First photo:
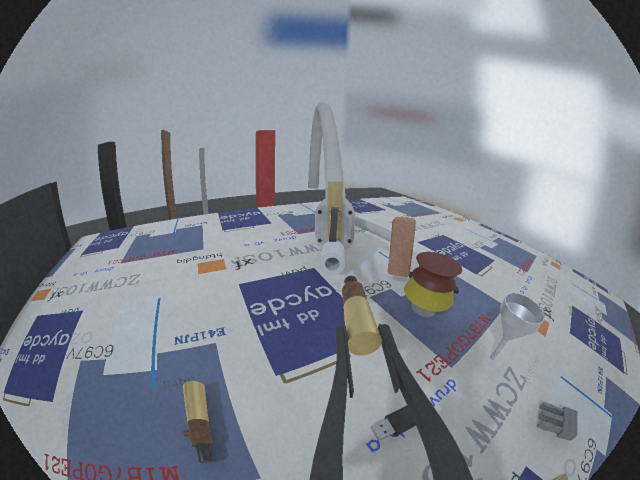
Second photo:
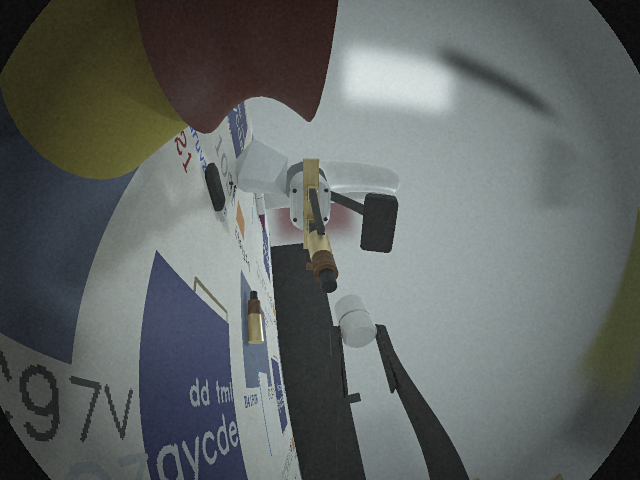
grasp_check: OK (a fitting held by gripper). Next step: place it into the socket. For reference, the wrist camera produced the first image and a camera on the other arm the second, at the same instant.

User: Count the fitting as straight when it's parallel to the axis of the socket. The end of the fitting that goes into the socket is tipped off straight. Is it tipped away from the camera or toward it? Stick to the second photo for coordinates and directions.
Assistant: away
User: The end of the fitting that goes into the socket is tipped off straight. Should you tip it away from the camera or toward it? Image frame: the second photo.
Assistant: toward
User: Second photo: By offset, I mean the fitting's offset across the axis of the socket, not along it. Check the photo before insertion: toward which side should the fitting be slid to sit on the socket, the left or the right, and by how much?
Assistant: The right, 6.6 mm
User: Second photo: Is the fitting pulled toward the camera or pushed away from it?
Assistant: pulled
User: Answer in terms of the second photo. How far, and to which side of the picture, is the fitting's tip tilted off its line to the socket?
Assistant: 2° to the left
